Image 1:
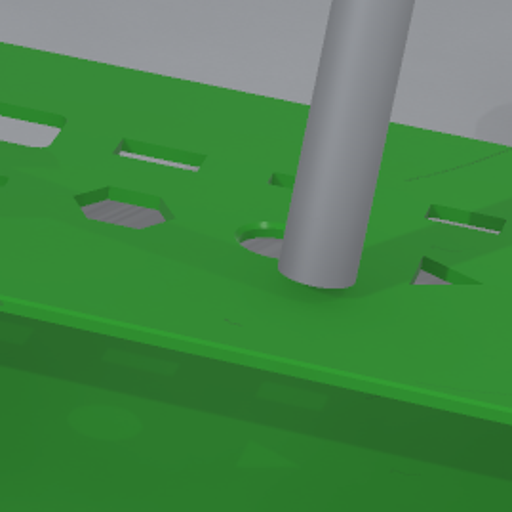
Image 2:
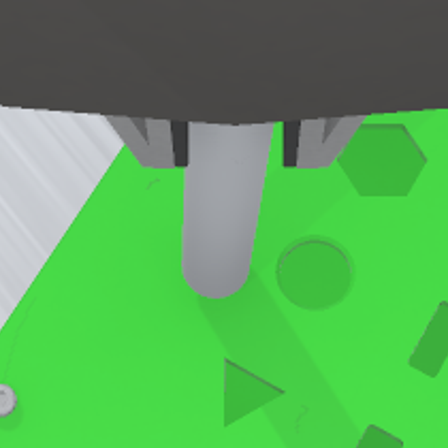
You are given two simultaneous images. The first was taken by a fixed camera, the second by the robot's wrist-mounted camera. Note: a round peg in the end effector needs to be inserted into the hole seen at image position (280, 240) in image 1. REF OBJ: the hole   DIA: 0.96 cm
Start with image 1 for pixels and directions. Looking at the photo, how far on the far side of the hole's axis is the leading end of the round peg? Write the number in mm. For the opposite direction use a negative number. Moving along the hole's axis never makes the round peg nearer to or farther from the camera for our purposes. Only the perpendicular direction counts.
-12
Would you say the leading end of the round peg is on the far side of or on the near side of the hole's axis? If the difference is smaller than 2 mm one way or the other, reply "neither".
Near side
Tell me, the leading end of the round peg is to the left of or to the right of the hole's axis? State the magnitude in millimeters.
Right, 5 mm
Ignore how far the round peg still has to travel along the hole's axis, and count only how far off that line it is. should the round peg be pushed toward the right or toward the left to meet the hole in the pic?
toward the left
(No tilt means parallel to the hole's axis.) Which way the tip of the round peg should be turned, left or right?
It should be turned to the right.
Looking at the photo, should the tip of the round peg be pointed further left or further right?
It should be pointed further right.
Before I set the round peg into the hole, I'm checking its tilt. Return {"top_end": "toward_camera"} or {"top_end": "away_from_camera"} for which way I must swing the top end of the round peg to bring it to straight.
{"top_end": "toward_camera"}
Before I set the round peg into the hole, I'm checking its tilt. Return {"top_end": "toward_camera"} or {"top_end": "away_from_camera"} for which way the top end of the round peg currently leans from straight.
{"top_end": "away_from_camera"}
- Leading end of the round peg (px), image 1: (316, 273)
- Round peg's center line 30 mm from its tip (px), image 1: (368, 23)
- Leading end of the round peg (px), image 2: (215, 265)
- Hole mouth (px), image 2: (315, 272)
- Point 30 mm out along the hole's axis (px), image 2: (324, 186)
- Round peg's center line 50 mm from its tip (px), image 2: (229, 129)
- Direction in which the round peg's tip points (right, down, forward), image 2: [-0.04, 0.37, 0.93]
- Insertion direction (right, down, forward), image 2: [0.01, 0.43, 0.90]
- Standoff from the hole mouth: 2 mm
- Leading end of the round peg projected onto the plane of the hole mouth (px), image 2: (215, 270)
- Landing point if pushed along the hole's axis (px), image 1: (314, 289)
